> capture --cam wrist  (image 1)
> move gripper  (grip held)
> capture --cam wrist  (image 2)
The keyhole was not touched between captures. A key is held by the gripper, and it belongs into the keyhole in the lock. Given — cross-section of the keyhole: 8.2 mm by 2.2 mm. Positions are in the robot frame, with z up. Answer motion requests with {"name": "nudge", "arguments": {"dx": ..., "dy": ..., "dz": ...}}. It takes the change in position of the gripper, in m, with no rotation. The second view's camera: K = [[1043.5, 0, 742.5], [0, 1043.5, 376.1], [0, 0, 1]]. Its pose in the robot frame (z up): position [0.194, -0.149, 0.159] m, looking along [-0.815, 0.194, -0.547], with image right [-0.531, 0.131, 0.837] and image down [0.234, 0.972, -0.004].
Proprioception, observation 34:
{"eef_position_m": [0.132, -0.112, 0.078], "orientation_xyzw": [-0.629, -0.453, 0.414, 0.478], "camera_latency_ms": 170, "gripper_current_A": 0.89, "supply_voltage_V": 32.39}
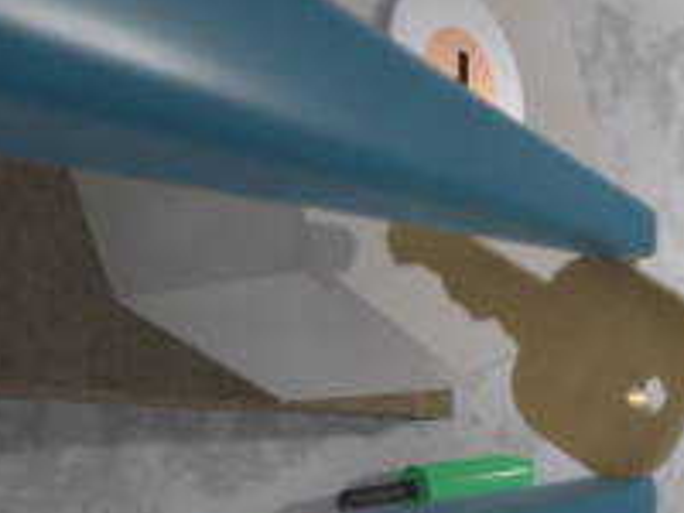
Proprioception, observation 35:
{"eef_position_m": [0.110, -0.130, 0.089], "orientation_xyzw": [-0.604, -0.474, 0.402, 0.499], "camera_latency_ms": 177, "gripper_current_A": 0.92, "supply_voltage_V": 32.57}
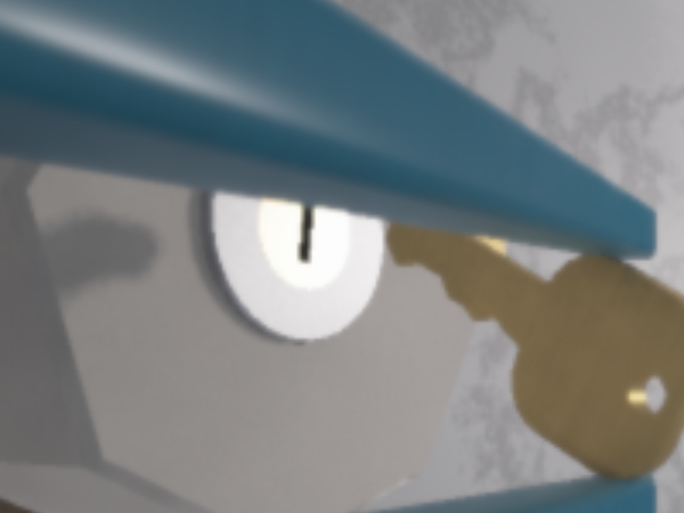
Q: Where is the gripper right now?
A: [0.110, -0.130, 0.089]
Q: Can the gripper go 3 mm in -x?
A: {"name": "nudge", "arguments": {"dx": -0.003, "dy": 0.000, "dz": 0.000}}
